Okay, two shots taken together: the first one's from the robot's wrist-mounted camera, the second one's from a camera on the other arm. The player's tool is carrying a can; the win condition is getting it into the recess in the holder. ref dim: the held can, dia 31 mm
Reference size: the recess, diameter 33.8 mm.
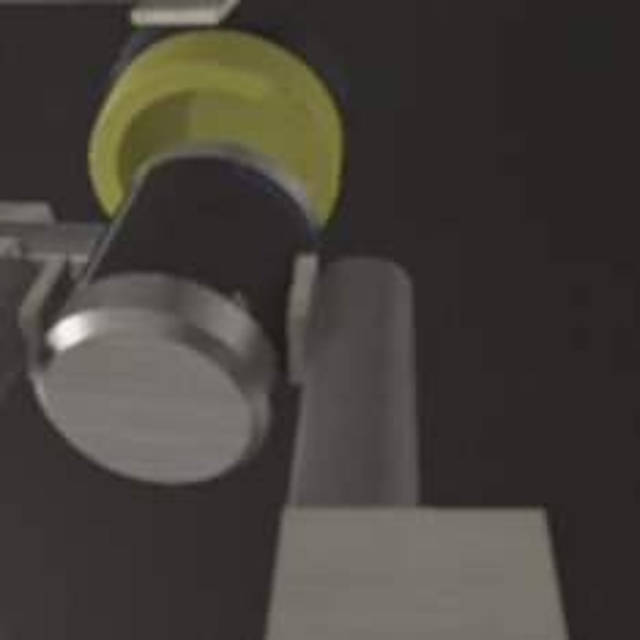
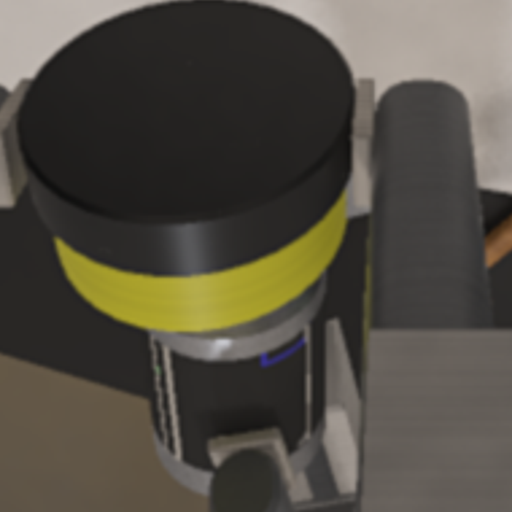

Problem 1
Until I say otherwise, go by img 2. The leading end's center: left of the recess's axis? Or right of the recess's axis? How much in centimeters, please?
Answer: right, 0.3 cm
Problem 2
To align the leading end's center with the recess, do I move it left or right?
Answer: left
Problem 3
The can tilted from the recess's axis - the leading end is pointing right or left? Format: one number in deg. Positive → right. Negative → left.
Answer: 2
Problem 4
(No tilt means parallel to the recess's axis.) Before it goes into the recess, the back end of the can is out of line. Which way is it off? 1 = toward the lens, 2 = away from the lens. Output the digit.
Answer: 1
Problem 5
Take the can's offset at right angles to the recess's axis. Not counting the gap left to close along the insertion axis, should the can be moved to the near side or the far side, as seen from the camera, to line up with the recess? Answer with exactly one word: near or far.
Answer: near
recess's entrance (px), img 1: (214,175)
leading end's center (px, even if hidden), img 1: (226,216)
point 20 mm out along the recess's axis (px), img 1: (194,243)
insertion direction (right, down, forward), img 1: [0.03, -0.57, 0.82]
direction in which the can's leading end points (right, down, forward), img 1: [0.13, -0.58, 0.80]
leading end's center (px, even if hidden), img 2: (229,256)
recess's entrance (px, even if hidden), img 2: (205,213)
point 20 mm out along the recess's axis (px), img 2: (216,297)
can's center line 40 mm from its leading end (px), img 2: (241,418)
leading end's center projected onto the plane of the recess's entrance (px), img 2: (221,189)
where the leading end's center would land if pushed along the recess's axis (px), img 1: (239,164)
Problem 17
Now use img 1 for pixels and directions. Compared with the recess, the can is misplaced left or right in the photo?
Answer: Right
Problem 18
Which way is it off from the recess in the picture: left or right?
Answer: Right
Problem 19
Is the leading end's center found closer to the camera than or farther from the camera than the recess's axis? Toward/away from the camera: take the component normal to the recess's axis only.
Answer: closer
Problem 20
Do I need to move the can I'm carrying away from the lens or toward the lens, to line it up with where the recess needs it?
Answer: I need to move it away from the lens.
